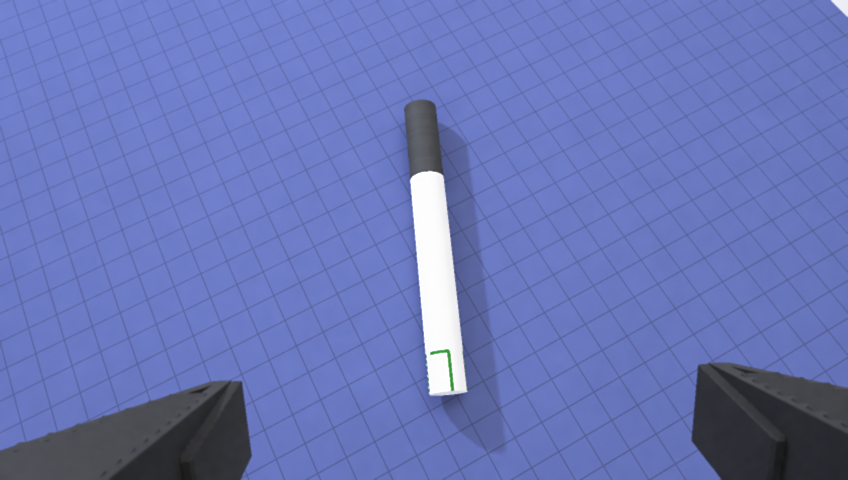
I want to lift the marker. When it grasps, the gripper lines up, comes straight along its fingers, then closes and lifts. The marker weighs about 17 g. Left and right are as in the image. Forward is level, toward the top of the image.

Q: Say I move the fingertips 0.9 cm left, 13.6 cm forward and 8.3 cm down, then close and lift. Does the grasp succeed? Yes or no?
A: No

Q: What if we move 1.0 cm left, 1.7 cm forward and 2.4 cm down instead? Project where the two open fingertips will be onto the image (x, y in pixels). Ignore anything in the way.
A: [246, 357] and [604, 344]

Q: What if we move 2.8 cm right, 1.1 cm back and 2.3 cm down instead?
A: [388, 470] and [779, 457]
